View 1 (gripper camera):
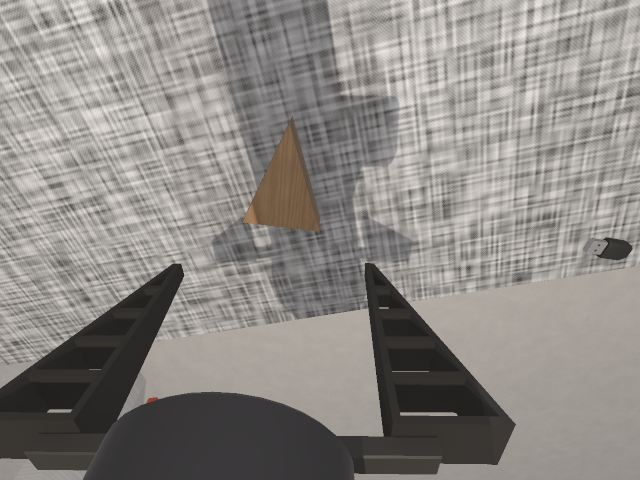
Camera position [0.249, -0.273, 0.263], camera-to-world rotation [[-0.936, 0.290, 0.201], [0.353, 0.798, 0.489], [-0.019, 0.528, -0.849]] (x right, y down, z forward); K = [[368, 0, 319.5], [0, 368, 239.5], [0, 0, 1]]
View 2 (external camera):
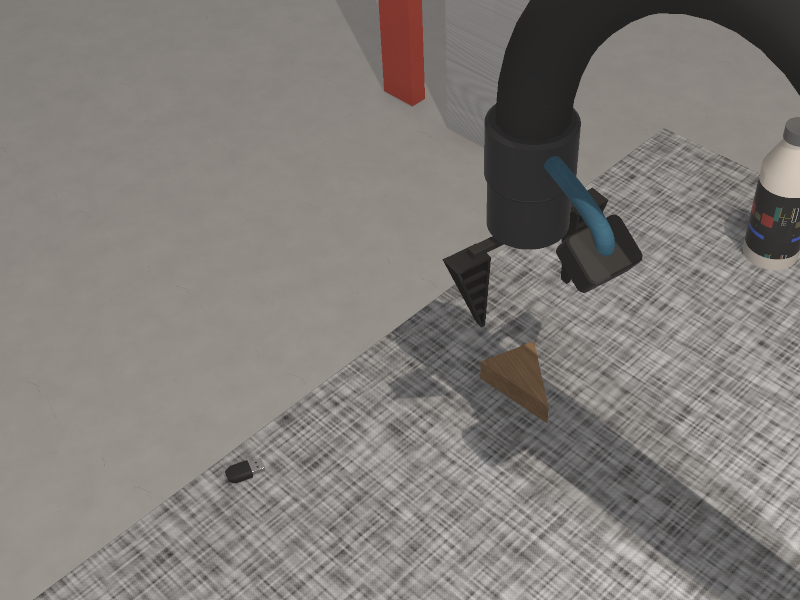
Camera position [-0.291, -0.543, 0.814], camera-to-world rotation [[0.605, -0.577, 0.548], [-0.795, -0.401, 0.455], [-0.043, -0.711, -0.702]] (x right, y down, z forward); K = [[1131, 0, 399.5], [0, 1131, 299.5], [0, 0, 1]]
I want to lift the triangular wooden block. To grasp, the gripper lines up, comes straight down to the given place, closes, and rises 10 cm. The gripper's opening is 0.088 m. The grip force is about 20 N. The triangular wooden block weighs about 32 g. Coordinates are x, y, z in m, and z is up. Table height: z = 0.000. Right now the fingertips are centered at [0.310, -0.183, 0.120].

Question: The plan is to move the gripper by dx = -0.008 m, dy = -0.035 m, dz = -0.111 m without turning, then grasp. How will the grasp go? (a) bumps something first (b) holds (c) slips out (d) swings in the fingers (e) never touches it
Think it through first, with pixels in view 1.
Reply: Open fingertips: [219, 132] and [347, 131]
Their height above the table: 0.009 m
Way in: clear.
The fingers overlap it by 0.015 m from their tips.
Width at the pads: 0.009 m
Once gripped, the pads press on it about 20° from head-on.
Weight: about 32 g
Center of mass: [285, 189], 0.042 m horizontally from the middle of where it's gripped
The pads can hold that.
Answer: b
